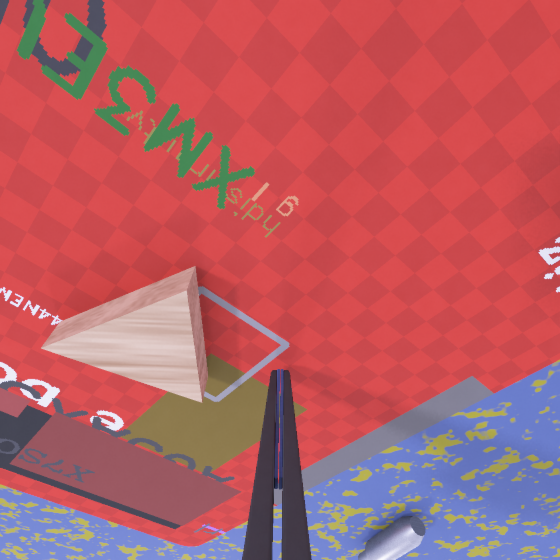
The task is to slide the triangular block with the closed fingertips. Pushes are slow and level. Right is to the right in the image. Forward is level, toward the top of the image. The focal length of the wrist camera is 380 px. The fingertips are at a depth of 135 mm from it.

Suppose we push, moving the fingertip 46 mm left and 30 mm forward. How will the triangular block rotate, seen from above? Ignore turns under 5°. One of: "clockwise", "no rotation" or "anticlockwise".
anticlockwise
